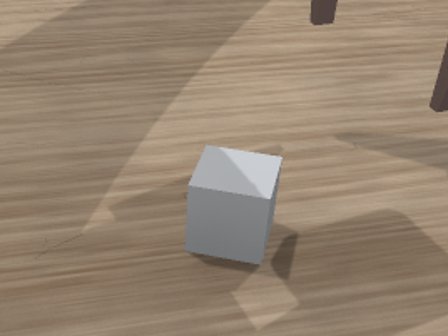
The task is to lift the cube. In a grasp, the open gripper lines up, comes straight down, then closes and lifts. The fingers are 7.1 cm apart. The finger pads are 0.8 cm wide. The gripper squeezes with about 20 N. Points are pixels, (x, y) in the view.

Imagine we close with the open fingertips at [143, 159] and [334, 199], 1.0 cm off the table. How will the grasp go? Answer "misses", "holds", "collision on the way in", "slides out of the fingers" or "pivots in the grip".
misses
